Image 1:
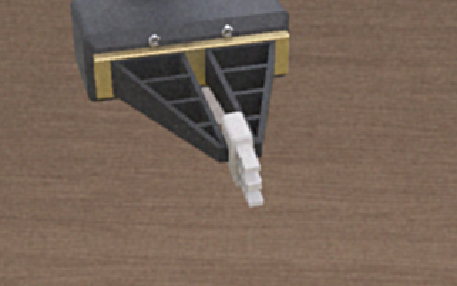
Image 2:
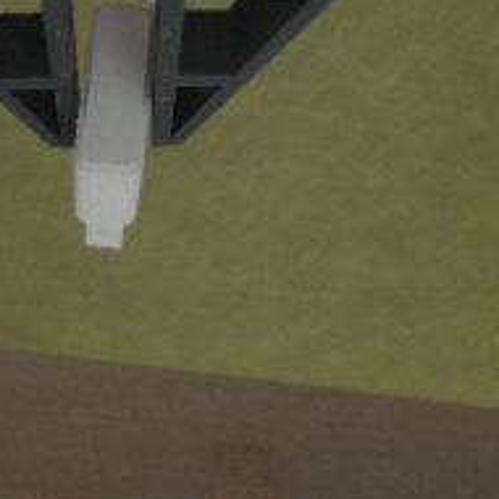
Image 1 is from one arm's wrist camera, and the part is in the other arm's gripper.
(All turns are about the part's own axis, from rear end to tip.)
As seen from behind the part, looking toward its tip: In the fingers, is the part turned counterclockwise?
No

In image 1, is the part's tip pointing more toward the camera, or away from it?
Toward

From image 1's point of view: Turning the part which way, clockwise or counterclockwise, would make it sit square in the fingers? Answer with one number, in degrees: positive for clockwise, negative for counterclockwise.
6
